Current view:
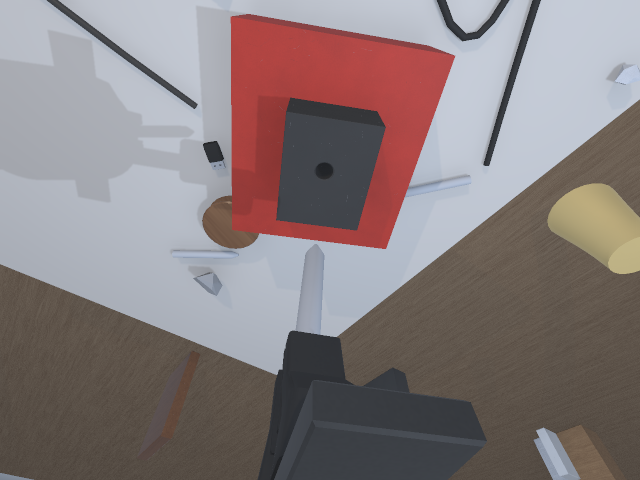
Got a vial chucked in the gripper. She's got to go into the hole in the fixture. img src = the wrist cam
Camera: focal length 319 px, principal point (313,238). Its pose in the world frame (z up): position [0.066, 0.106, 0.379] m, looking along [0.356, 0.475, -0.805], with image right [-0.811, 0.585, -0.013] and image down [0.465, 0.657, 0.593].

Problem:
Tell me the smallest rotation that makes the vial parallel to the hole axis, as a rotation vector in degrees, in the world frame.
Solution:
[-2, -2, 0]
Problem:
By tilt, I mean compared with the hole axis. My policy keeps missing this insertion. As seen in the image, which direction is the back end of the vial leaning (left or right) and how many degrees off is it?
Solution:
Left, 2.7 degrees
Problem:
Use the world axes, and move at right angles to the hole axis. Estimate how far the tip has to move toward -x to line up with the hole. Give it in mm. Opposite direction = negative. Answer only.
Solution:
6.5
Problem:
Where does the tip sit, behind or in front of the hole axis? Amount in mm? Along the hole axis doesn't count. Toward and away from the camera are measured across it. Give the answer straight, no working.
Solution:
Behind, 3.0 mm
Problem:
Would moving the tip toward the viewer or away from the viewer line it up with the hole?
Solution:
Toward
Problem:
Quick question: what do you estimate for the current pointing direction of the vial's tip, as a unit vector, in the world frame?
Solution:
[-0.03, 0.04, -1.00]
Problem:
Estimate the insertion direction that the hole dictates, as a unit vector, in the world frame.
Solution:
[0.00, 0.00, -1.00]
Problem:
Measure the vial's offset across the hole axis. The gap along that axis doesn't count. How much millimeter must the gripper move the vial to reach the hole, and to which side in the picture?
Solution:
5.8 mm to the right
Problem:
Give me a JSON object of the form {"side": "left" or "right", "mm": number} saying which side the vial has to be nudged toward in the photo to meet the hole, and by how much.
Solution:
{"side": "right", "mm": 5.8}
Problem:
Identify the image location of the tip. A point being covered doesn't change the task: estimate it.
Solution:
(315,245)
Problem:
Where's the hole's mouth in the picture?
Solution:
(324,171)
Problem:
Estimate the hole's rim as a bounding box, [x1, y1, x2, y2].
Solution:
[315, 163, 333, 179]
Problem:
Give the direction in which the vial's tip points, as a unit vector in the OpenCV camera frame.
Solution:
[0.06, -0.58, 0.81]
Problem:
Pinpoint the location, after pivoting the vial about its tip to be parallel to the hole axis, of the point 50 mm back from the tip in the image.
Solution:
(314,320)
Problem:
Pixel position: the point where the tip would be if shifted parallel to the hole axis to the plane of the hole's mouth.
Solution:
(316,175)
